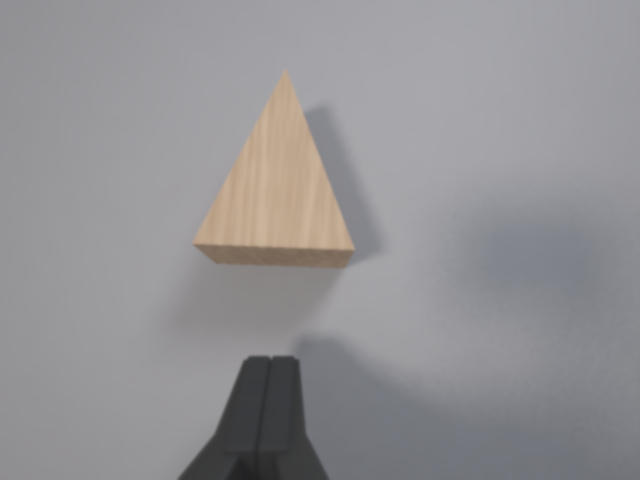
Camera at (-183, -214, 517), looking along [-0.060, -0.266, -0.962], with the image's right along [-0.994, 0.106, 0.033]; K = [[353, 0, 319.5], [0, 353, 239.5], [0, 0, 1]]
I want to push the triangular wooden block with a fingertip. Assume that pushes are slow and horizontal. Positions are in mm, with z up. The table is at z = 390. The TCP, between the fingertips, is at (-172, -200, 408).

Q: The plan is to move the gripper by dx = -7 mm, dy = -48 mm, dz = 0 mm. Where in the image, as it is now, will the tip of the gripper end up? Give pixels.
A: (283, 230)

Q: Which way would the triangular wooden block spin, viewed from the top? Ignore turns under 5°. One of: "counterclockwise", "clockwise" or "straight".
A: straight

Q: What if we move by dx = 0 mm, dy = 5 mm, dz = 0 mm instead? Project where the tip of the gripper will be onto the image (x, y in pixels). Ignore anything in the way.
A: (273, 408)

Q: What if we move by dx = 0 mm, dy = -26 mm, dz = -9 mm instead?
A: (269, 303)
